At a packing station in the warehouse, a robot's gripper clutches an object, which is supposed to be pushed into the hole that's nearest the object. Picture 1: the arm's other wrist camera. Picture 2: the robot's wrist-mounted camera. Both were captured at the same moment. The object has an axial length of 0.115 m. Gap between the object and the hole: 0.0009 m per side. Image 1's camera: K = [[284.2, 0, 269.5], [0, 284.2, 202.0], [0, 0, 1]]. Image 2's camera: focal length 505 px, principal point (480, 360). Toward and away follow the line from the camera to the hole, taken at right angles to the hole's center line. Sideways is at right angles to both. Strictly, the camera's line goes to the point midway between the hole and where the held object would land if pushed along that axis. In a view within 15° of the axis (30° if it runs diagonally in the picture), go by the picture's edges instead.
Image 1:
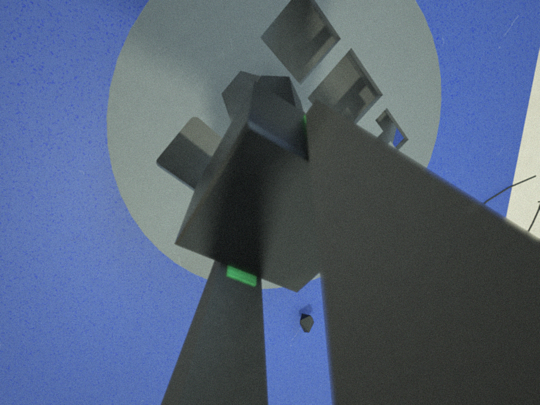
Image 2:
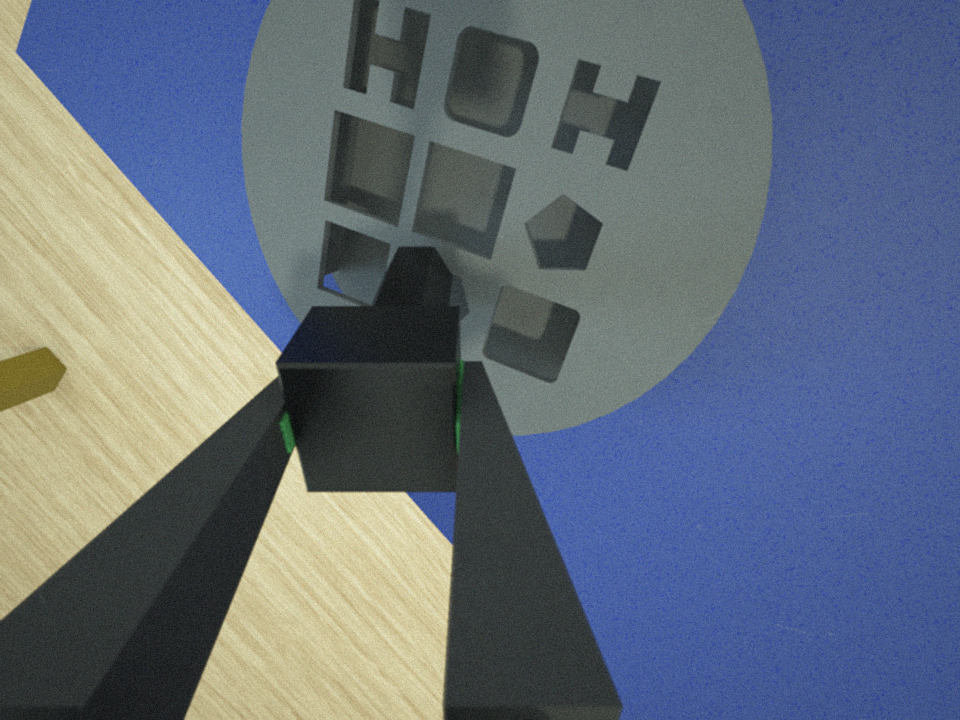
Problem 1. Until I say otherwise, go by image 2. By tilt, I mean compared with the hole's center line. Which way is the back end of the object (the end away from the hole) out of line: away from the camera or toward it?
Toward it

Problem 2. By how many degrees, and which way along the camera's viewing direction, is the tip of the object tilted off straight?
11.5° away from the camera

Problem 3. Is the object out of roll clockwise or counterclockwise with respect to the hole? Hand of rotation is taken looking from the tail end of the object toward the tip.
counterclockwise

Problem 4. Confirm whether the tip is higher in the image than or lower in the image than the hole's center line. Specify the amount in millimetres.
higher, 14 mm

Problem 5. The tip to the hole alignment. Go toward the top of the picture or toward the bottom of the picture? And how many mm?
down, 14 mm

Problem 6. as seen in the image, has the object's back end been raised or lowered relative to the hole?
it's been lowered.

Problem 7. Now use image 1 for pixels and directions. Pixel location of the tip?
(274, 100)

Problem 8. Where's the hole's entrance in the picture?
(249, 100)

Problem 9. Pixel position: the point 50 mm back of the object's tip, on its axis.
(275, 134)

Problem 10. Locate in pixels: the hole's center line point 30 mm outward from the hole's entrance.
(262, 106)

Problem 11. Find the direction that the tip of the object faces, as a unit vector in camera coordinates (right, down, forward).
[0.00, -0.60, 0.80]

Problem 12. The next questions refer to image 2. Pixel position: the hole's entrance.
(437, 299)

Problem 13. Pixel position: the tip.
(418, 275)

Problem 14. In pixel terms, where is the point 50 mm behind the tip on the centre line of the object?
(404, 325)

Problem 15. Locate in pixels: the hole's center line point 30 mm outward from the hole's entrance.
(409, 318)

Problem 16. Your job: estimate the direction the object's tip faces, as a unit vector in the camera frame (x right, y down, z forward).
[0.00, -0.52, 0.85]

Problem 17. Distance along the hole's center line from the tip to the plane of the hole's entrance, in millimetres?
5 mm

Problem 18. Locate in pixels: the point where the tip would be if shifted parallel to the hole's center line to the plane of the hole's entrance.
(423, 273)

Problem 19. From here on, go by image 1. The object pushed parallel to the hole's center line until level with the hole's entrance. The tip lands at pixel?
(271, 99)
